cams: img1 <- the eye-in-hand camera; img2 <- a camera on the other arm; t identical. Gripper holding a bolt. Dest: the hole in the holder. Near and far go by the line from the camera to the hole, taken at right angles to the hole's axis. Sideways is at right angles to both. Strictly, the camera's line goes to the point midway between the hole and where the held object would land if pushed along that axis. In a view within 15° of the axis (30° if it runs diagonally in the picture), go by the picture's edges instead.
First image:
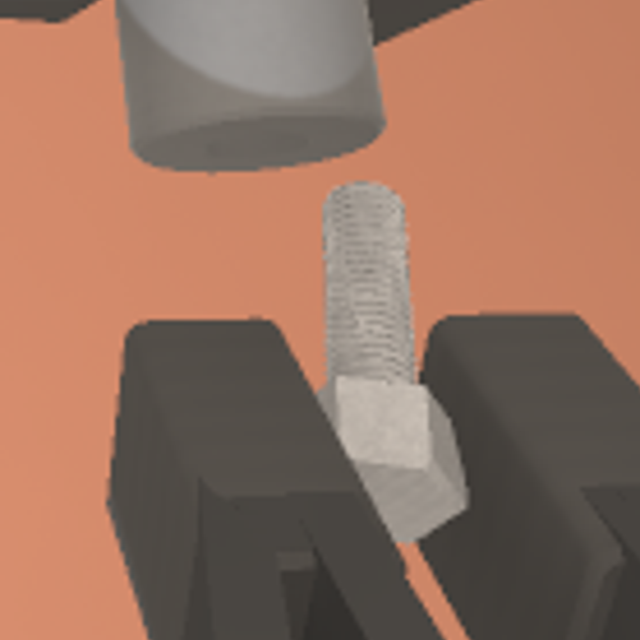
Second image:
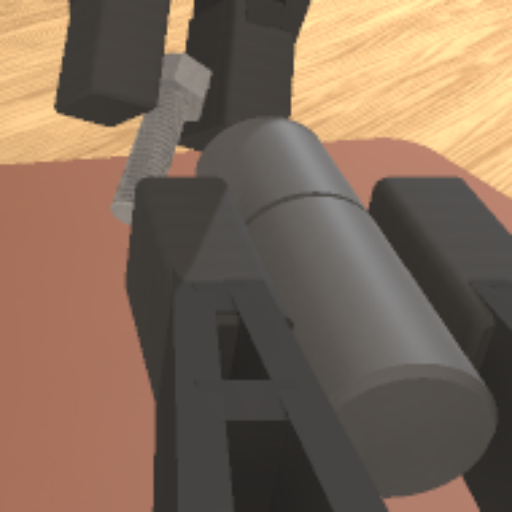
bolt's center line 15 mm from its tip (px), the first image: (372, 396)
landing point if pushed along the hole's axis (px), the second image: (133, 224)
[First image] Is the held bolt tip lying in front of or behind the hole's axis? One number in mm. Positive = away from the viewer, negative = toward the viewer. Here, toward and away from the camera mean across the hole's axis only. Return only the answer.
14
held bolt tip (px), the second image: (131, 215)
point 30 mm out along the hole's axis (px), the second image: (188, 38)
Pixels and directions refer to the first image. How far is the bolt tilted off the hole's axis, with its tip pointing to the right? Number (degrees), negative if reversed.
5
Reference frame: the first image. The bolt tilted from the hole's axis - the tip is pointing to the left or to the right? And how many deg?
5° right
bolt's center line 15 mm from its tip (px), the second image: (165, 113)
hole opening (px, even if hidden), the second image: (258, 169)
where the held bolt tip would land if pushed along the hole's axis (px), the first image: (359, 185)
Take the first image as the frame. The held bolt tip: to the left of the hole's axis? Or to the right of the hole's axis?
right
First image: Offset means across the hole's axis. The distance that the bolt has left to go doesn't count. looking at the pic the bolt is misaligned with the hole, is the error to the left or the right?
to the right
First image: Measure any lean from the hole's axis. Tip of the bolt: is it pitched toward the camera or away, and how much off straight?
Away, 34°
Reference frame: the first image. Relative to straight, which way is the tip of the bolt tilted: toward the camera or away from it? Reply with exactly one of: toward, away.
away
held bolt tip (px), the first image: (363, 206)
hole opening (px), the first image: (256, 146)
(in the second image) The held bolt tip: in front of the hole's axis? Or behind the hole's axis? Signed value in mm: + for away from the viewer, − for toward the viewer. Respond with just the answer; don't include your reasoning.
2
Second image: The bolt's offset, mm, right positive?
-15 mm
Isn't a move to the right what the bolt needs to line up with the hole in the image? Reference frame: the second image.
Yes
